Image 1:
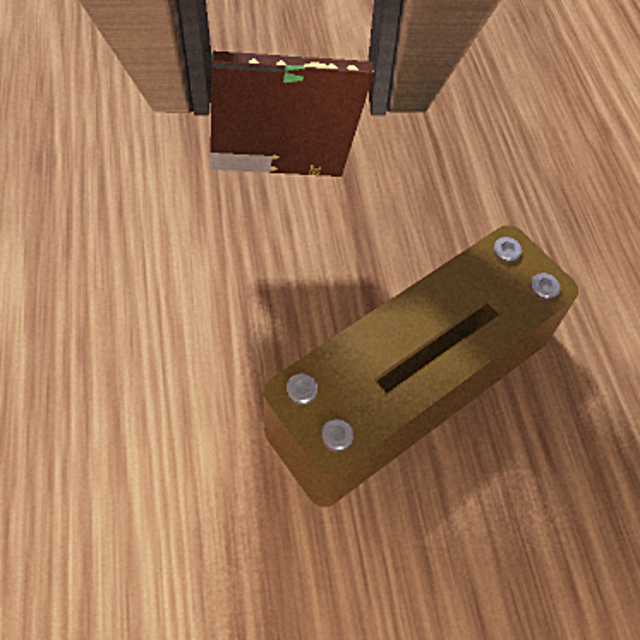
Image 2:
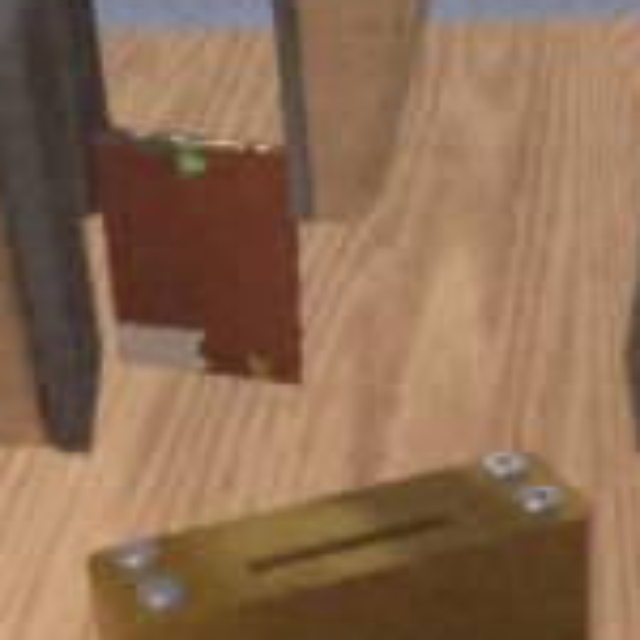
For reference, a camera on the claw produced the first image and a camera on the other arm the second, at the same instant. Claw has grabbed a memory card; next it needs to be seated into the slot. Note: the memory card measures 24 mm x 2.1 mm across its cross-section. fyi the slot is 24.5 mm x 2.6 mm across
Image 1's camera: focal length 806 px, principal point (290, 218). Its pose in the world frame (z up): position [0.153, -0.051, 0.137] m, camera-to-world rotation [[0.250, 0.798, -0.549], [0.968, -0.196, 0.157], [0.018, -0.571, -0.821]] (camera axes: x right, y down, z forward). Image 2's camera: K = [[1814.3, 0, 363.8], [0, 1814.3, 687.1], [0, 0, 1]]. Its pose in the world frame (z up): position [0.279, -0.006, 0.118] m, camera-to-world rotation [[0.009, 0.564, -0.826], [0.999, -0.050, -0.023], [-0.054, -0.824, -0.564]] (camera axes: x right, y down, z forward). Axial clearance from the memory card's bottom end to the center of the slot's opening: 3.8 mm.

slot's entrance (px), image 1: (439, 345)
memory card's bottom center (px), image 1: (276, 168)
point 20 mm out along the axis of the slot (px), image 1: (463, 283)
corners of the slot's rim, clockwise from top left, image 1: (376, 379), (488, 301), (499, 312), (387, 392)
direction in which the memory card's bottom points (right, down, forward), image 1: [-0.10, 0.44, 0.89]
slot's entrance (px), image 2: (353, 541)
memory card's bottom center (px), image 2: (211, 370)
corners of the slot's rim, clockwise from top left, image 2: (245, 561), (449, 511), (458, 521), (253, 572)
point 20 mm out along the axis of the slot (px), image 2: (342, 375)
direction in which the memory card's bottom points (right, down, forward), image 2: [0.01, 0.72, 0.69]
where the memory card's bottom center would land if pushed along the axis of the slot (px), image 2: (214, 398)
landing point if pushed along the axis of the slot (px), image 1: (276, 181)

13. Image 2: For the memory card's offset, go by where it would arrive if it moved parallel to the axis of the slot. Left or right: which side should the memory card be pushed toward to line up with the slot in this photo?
right

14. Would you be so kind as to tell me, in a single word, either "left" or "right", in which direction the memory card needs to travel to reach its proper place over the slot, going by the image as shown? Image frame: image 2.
right

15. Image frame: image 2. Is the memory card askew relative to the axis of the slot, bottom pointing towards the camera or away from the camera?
away

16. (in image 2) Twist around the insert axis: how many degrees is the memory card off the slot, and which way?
36°, clockwise

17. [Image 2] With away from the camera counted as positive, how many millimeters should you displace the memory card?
-40.2 mm

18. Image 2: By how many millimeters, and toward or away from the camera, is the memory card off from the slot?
40.2 mm away from the camera.

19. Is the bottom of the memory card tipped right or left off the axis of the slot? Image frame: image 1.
left
